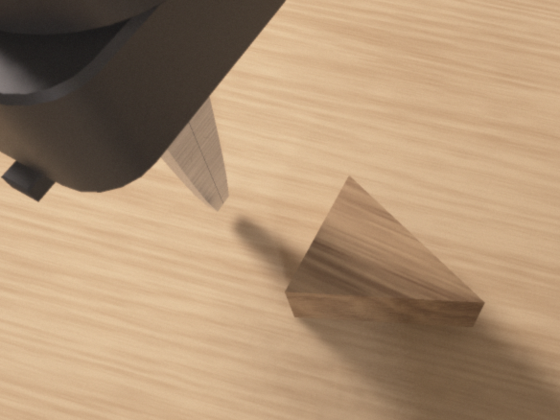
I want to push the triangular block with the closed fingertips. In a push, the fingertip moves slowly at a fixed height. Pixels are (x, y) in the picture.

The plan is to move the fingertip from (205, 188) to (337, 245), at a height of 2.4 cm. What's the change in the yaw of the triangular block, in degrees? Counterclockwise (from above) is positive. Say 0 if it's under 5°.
0
